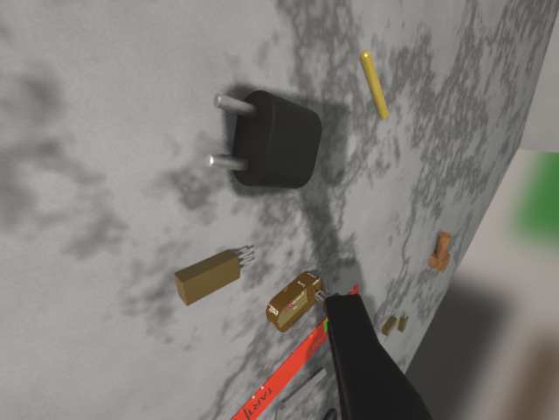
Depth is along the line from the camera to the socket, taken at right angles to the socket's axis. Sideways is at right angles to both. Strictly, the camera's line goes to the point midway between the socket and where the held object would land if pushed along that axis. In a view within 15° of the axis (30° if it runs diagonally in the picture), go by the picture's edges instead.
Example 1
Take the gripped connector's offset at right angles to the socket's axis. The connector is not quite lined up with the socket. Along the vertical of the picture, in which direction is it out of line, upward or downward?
Upward
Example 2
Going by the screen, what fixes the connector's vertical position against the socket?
Bring it lower
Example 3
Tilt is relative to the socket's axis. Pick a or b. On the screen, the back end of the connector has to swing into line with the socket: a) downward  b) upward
b
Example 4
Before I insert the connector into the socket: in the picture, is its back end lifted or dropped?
Dropped
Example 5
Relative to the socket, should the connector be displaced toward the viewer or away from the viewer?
Toward the viewer
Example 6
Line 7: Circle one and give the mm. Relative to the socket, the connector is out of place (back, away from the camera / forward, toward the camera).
Back, away from the camera, 2.8 mm
